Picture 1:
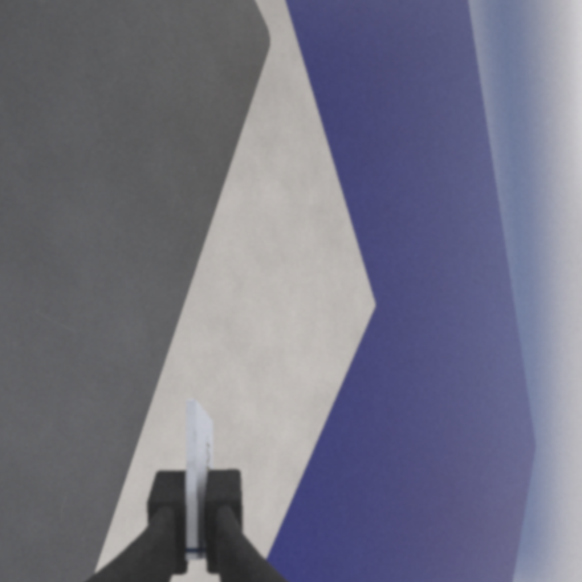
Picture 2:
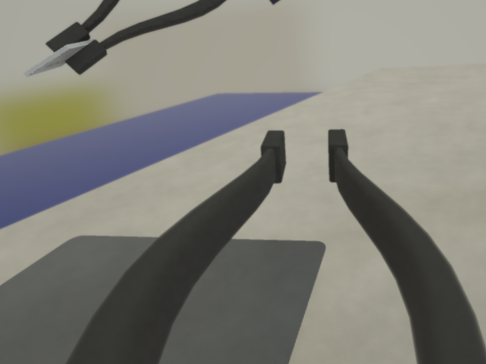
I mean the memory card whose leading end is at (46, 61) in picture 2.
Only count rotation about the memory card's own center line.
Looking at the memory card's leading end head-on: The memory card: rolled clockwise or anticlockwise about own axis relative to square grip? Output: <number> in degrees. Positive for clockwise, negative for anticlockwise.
6
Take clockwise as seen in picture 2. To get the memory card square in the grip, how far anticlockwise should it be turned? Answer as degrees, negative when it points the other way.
6
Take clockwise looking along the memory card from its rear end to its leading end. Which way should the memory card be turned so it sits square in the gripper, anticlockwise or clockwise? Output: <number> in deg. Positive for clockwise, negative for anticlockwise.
6
